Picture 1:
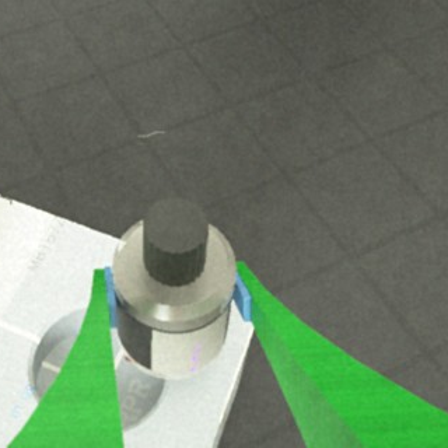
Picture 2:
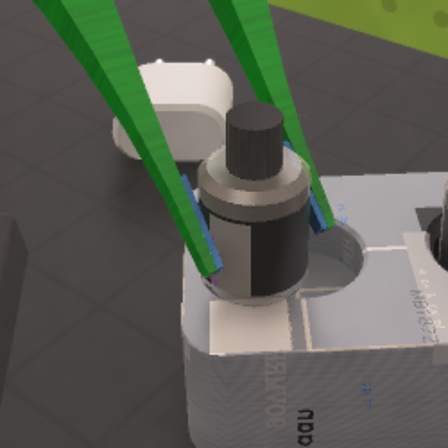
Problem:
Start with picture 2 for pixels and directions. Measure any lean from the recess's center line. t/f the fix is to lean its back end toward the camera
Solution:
true
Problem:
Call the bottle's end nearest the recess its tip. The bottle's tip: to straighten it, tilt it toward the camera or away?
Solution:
Away, by 2°.
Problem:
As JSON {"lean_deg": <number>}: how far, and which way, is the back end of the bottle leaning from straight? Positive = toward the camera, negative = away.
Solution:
{"lean_deg": -2}
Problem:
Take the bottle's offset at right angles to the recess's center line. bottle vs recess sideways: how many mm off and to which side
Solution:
11.3 mm, left
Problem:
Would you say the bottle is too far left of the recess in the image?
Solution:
Yes
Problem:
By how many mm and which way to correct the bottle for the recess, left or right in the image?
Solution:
11.3 mm right
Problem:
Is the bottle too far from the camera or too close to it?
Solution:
Too close to the camera, by 12.8 mm.
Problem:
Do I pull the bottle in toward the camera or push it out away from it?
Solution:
Push it out away from the camera, 12.8 mm.
